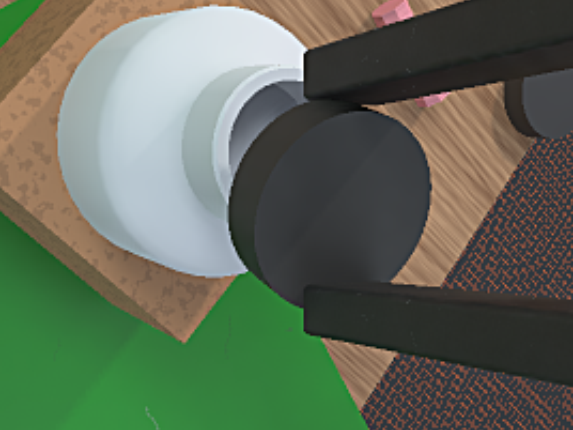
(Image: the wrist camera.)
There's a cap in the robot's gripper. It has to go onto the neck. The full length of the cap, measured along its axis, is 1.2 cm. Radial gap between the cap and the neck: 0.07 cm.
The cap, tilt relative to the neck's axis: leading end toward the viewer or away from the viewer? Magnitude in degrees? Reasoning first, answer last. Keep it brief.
Leading end at [317, 196]
10 mm back along its center line: [342, 211]
If it were straight, that would be at [344, 201]
The difference has a component of 0.8 px away from the viewer
At about 3.92 px/mm, that's 0.8 / 3.92 = 0.2 mm
Its rear end leans asin(0.2 / 10) = 1° that way, so its leading end points toward the viewer
Answer: 1° toward
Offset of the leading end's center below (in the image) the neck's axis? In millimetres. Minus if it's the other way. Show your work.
Leading end at [317, 196], neck at [290, 150]
Gap along the axis ≈ 15.2 mm
Pushed straight on, it lands at [280, 190]
Its miss has a component of 40.5 px toward the bottom of the picture
Scale that way ≈ 4.36 px/mm
Offset = 40.5 / 4.36 = 9.3 mm
Answer: 9.3
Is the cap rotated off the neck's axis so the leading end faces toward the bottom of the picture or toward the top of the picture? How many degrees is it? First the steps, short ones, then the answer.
Leading end at [317, 196]
10 mm back along its center line: [342, 211]
If it were straight, that would be at [344, 201]
The difference has a component of 10.5 px toward the bottom of the picture
At about 4.84 px/mm, that's 10.5 / 4.84 = 2.2 mm
Its rear end leans asin(2.2 / 10) = 13° that way, so its leading end points toward the top of the picture
Answer: 13° up
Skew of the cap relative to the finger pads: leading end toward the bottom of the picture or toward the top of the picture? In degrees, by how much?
20° up
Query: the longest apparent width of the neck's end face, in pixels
164
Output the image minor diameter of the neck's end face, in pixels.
138
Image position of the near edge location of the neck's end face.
[218, 139]
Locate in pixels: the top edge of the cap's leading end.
[344, 99]
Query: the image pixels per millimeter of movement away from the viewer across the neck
3.7
